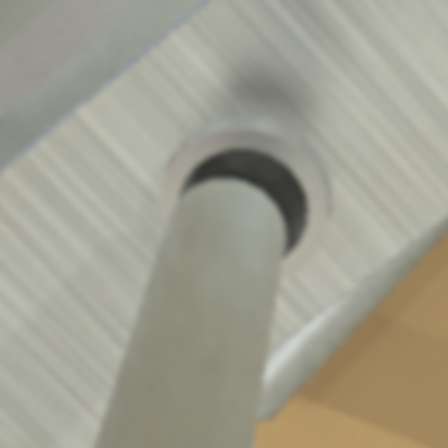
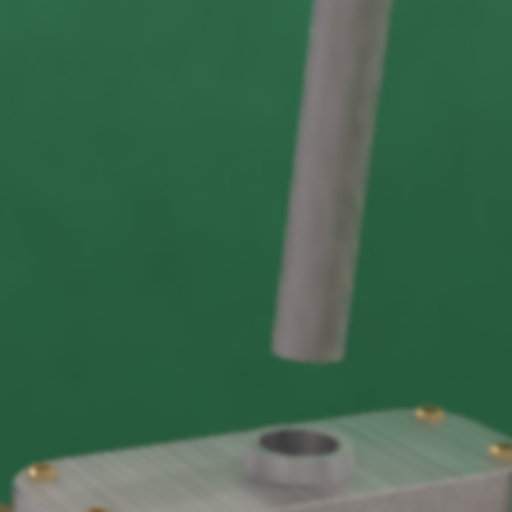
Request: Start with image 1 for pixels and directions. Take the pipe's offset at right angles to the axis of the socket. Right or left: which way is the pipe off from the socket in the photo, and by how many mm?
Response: Left, 1 mm
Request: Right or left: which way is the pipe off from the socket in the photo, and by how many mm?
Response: Left, 1 mm
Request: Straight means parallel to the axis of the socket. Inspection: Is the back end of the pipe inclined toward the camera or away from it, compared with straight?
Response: The back end is inclined 4° toward the camera.
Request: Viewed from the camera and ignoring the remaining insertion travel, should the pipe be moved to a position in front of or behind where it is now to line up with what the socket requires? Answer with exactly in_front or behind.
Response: behind
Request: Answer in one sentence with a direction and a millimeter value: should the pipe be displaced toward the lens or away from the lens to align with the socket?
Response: It should be displaced 2 mm away from the lens.
